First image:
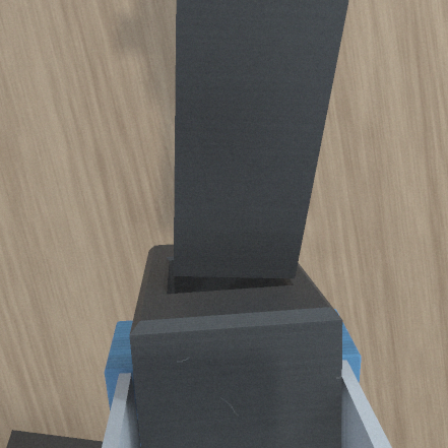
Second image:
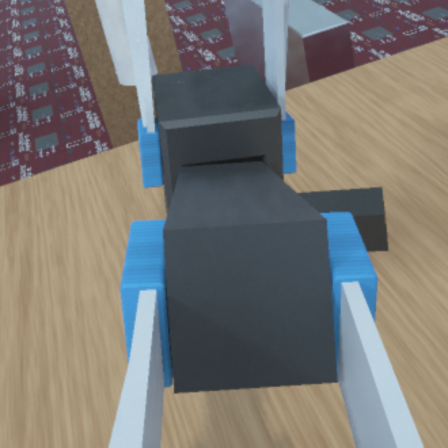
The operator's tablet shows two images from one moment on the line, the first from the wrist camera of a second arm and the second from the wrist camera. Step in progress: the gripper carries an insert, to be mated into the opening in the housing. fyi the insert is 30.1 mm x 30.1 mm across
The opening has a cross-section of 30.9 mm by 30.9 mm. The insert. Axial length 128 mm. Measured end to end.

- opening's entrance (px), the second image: (227, 197)

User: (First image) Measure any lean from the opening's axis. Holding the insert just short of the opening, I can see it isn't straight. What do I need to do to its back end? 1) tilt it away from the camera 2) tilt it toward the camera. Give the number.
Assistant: 1
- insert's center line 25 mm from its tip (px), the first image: (238, 158)
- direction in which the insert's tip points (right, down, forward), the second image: [0.00, -0.01, 1.00]

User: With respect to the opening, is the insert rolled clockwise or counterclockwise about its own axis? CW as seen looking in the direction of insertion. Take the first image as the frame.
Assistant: clockwise
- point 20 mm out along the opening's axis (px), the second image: (235, 224)
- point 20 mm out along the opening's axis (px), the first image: (219, 198)
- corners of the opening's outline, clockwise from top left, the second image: (184, 166), (264, 156), (267, 226), (190, 236)
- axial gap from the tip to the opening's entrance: 8.5 mm
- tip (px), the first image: (230, 241)
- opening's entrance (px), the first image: (223, 269)
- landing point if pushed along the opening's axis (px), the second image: (220, 193)
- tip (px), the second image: (224, 204)
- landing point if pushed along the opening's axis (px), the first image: (232, 271)
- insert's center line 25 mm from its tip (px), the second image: (226, 214)
